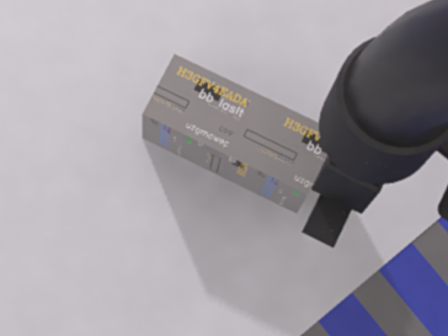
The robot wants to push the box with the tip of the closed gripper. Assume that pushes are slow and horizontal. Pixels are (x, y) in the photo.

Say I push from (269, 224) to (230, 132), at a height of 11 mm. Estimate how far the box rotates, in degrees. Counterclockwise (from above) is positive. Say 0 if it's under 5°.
24
